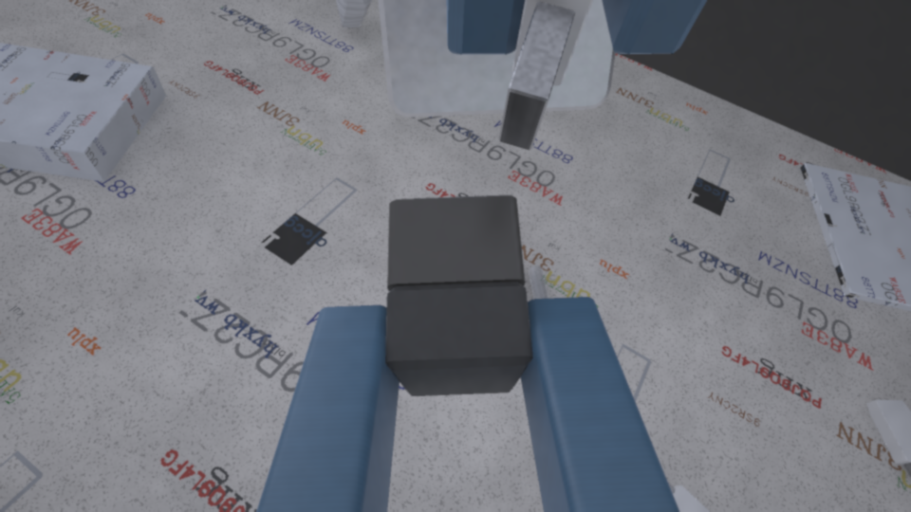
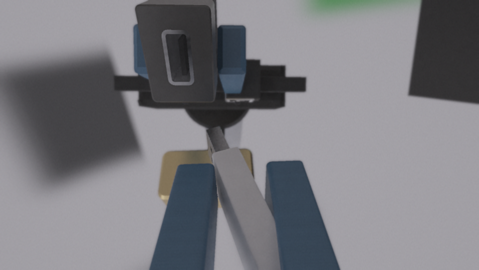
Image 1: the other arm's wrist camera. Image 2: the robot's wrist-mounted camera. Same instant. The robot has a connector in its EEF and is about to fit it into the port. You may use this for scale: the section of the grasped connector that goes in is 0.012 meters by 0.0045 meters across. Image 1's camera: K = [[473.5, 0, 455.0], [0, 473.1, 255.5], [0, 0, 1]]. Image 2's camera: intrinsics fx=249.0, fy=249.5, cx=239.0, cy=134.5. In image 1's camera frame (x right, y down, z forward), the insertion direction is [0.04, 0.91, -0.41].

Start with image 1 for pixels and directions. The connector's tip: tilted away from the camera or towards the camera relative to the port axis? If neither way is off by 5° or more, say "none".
Away
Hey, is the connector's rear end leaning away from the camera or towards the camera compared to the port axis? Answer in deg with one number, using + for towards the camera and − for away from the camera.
9
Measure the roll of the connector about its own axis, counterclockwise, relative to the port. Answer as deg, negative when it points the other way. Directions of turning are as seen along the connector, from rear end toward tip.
2
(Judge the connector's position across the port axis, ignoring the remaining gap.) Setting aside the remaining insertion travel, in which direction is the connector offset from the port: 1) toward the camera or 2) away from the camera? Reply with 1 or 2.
1
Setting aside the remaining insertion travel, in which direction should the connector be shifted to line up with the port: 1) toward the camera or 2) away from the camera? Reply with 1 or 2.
2
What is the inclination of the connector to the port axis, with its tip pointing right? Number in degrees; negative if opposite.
-21
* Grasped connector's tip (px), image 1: (520,123)
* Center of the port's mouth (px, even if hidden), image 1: (454,236)
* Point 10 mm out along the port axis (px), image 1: (452,184)
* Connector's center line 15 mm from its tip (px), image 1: (553,20)
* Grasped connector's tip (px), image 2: (213,141)
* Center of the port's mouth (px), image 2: (178,59)
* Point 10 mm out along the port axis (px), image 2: (170,72)
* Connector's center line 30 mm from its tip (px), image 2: (249,225)
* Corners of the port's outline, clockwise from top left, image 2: (165,33), (186,34), (190,81), (172,81)
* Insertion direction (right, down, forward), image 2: [-0.02, -0.56, 0.83]
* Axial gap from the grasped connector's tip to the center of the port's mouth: 1.8 mm
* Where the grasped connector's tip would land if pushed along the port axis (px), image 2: (214,137)
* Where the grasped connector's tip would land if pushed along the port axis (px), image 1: (521,136)
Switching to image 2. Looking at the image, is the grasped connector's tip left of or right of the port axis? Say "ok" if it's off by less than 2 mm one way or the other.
Right
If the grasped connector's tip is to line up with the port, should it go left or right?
Left
